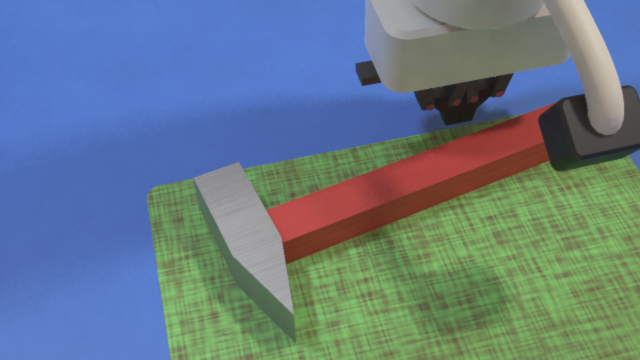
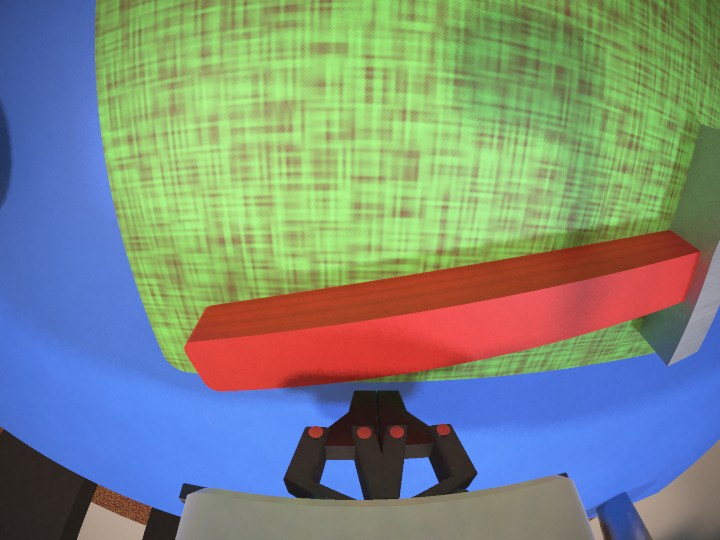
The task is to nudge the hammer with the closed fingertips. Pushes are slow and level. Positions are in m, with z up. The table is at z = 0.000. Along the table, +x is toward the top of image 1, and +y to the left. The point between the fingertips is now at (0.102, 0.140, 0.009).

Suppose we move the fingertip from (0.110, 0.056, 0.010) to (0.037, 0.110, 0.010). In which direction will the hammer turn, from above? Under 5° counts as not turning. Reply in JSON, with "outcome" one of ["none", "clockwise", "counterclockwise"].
{"outcome": "clockwise"}
